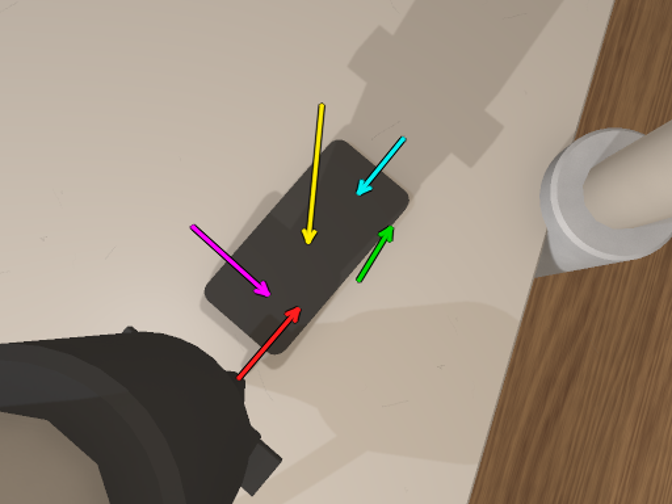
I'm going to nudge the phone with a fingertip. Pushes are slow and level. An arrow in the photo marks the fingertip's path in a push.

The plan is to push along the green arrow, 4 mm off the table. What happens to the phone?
It slides along with almost no turn.
